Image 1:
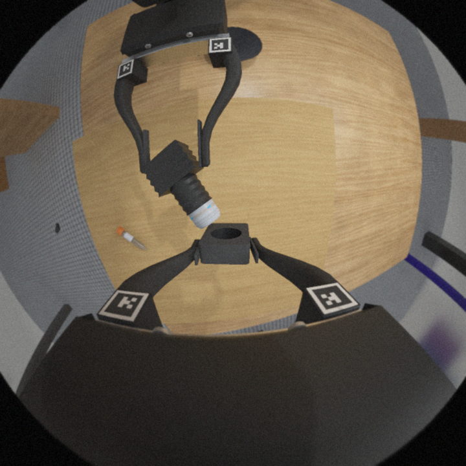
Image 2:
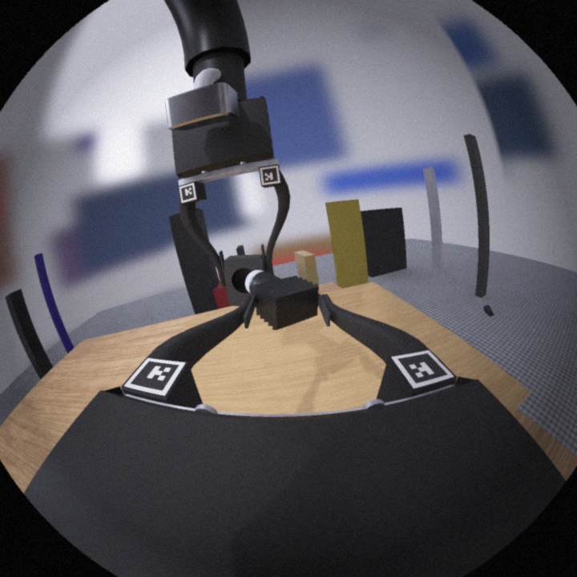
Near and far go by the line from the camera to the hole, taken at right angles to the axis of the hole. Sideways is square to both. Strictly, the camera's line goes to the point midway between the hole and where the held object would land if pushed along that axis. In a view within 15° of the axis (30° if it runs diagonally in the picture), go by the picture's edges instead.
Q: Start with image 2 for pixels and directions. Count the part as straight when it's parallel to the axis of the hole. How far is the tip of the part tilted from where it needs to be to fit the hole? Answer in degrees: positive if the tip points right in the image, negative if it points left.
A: -28°

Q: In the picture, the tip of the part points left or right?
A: left

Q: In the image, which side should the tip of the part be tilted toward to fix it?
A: Right

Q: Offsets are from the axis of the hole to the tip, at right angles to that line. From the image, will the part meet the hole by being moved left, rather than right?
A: Yes

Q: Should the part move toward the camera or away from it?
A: away

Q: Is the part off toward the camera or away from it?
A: toward

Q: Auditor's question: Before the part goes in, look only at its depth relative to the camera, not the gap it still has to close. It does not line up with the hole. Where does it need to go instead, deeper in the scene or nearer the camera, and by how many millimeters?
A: Deeper in the scene, 8.3 mm
